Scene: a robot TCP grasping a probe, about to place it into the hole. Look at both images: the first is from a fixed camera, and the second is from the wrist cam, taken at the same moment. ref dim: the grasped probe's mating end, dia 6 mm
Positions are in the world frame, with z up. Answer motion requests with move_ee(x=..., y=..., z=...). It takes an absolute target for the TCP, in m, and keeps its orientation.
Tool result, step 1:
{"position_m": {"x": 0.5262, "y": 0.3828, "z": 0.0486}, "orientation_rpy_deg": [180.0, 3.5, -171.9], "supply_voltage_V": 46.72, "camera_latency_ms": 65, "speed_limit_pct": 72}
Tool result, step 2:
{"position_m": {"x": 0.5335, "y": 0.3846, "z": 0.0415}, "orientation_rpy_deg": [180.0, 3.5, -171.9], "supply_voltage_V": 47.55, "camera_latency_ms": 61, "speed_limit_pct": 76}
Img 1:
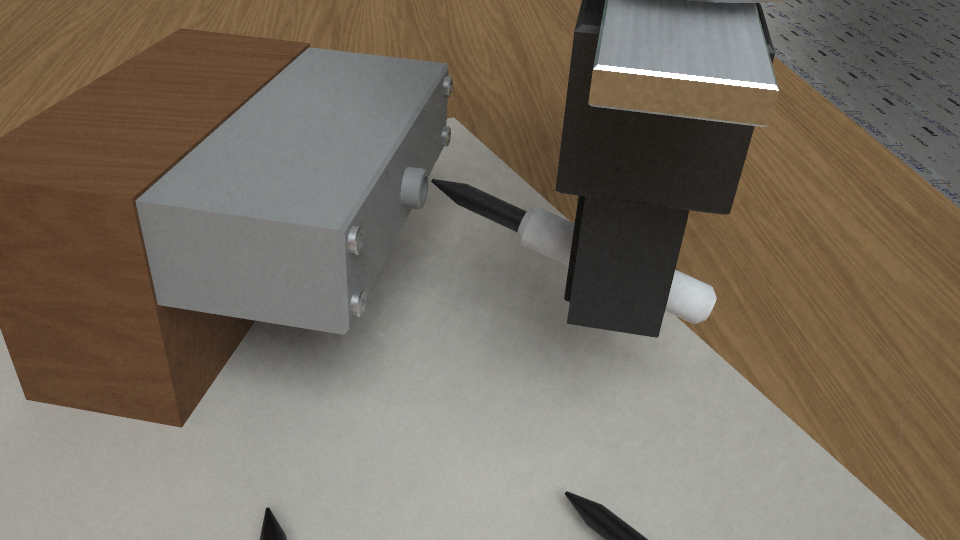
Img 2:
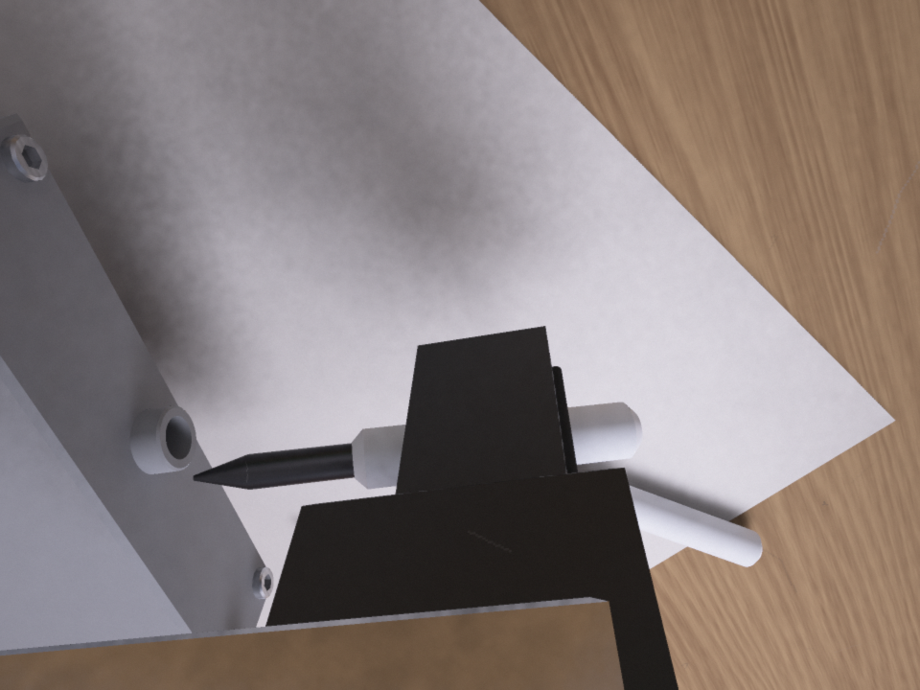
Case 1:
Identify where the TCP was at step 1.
{"x": 0.5262, "y": 0.3828, "z": 0.0486}

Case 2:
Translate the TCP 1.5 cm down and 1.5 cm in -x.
move_ee(x=0.5185, y=0.3846, z=0.0265)
